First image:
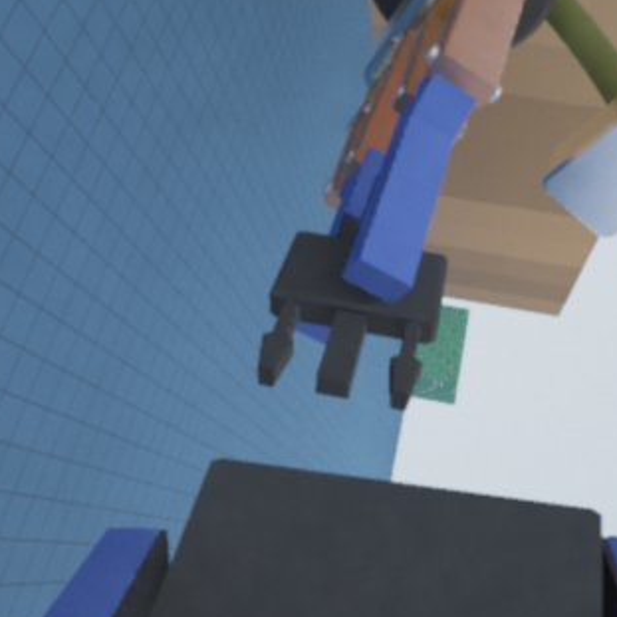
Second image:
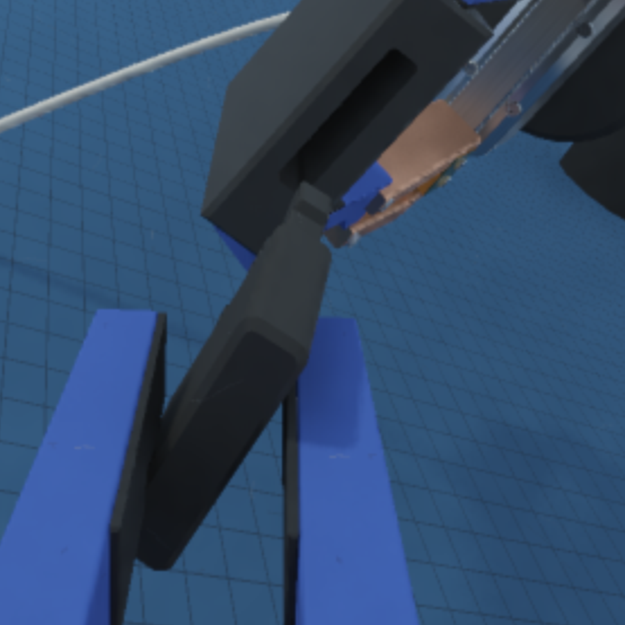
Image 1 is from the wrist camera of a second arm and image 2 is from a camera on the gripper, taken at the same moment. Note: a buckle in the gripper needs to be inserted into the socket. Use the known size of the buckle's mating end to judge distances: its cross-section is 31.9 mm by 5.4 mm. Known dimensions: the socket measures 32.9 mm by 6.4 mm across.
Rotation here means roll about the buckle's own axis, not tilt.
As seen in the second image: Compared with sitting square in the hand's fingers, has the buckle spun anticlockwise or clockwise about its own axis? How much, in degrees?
clockwise, 27°
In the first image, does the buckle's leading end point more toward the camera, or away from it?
toward
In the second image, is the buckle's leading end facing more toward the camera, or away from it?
away
